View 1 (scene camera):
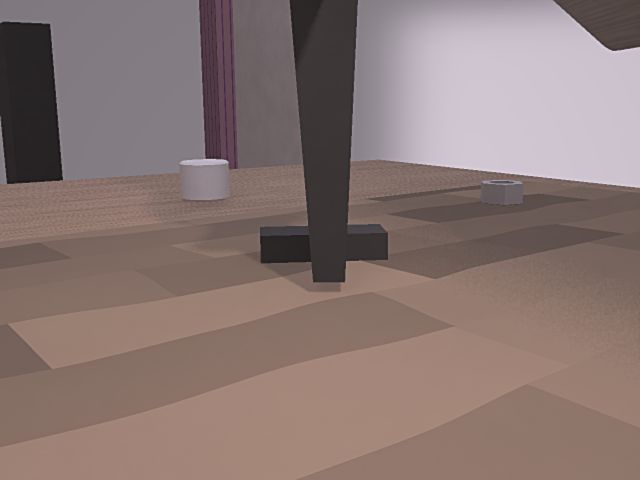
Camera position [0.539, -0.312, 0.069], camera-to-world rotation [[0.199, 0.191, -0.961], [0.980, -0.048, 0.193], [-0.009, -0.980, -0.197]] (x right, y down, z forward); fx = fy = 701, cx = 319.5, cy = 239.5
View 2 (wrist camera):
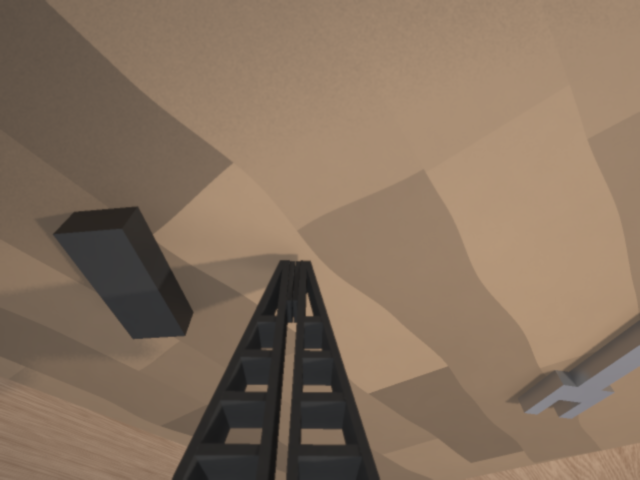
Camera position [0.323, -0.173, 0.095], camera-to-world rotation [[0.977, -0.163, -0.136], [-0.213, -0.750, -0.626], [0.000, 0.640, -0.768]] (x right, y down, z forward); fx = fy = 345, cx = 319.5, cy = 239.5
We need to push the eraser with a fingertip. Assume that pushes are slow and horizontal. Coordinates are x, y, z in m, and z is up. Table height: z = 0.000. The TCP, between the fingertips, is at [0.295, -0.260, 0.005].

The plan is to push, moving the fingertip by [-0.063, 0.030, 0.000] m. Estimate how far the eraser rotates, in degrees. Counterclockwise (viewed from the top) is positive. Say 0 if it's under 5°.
41

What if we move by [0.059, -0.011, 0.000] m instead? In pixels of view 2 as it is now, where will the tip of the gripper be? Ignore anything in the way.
[461, 267]

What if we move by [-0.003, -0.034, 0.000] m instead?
[310, 326]
